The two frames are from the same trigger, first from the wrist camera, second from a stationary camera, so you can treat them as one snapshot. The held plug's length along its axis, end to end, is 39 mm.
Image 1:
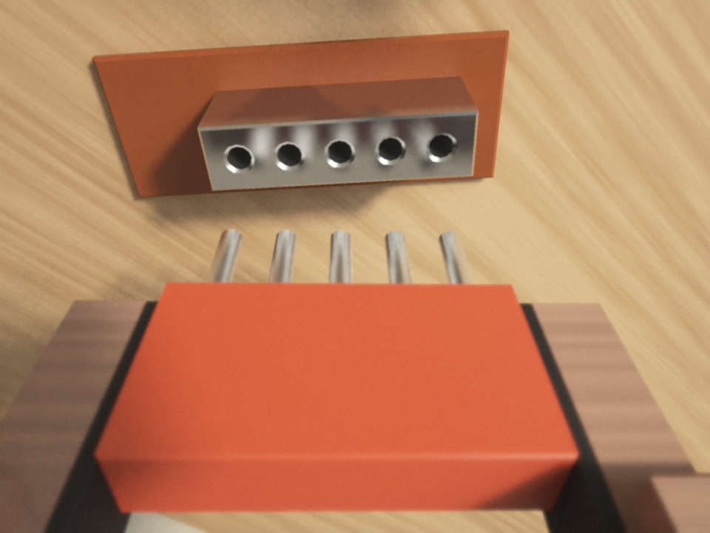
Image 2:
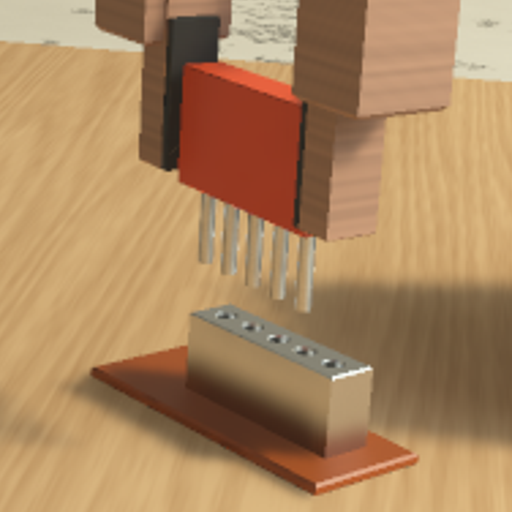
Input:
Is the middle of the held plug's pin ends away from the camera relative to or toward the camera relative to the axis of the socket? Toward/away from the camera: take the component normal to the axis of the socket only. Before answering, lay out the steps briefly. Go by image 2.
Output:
Image 2: leading end at (252, 284), socket at (278, 338)
Image 1: leading end at (340, 238), socket at (339, 153)
Let g be the gap along the axis, d the offset away from image 2's camera, and s the offset to the right in image 2
s ≈ -5.9 mm
In image 2 it looks 10.1 mm out along the axis: 0.94 g + 0.34 d = 10.1
In image 1 it looks 0.3 mm across the axis (right is positive): -0.79 d + 0.61 s = 0.3
Solving: g = 12.5 mm, d = -4.9 mm
Answer: toward
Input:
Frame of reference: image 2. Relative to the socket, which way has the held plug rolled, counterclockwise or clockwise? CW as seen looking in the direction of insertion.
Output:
clockwise
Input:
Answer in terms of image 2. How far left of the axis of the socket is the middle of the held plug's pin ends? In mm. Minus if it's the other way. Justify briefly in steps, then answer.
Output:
Leading end at (252, 284), socket at (278, 338)
Gap along the axis ≈ 12.5 mm
Pushed straight in, it lands at (248, 345)
Its miss has a component of 29.8 px left
Scale that way ≈ 5.06 px/mm
Offset = 29.8 / 5.06 = 5.9 mm
Answer: +5.9
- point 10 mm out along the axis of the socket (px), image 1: (339, 184)
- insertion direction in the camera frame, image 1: [-0.02, -0.60, 0.80]
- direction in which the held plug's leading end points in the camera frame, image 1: [-0.02, -0.60, 0.80]
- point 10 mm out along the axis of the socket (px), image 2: (281, 291)
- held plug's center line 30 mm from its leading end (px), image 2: (261, 134)
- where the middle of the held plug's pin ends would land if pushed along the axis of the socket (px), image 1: (341, 196)
